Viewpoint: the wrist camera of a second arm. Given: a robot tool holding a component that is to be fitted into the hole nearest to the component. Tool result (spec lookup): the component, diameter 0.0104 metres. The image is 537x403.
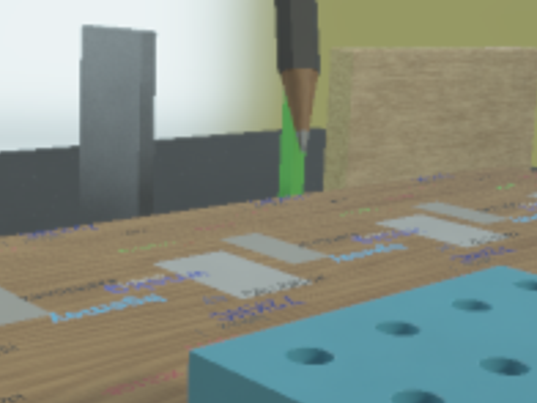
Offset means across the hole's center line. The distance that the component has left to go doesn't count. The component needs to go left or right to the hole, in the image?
Right
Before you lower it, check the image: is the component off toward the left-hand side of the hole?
Yes
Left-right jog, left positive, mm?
-4.0 mm
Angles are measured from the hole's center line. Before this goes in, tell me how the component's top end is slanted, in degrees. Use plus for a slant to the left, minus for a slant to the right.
+6°
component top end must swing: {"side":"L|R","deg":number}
{"side":"R","deg":6}
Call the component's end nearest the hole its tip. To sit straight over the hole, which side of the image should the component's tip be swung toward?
Left
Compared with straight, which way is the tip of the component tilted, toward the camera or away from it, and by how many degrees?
Toward the camera, 21°
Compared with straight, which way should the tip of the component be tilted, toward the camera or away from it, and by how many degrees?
Away from the camera, 21°
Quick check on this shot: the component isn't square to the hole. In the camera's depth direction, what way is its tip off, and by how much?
Toward the camera, 21°
